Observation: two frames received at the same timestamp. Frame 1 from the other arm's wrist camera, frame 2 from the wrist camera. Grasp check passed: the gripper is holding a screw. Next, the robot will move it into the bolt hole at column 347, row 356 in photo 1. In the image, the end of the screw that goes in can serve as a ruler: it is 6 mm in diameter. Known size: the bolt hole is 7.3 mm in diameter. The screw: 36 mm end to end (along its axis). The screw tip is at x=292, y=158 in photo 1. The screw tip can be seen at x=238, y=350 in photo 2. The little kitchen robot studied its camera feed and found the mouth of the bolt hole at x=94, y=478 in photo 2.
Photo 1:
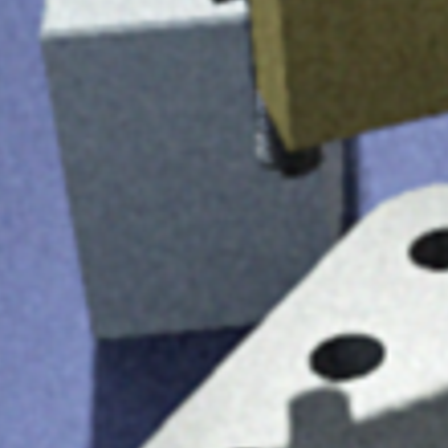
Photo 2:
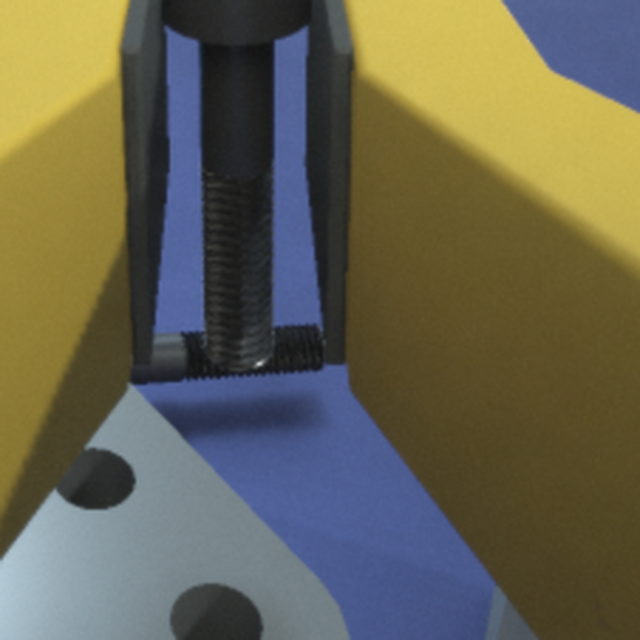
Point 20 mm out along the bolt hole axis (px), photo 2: x=114, y=286
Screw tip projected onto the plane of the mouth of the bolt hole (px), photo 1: x=310, y=291
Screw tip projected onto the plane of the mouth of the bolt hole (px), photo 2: x=217, y=492
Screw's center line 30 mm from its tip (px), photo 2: x=236, y=21
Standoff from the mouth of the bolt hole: 15.2 mm

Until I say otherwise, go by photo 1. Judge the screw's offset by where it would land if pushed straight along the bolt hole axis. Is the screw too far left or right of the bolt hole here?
left

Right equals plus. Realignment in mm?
2.6 mm

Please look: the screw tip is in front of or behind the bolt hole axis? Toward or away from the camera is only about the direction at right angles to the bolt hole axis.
Behind

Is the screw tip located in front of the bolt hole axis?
No
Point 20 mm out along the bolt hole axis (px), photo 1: x=324, y=177

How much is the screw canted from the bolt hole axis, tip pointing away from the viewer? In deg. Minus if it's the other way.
7

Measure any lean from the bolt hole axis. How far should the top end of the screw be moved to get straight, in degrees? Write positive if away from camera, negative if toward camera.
+7°
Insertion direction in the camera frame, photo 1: [0.00, 0.86, 0.51]
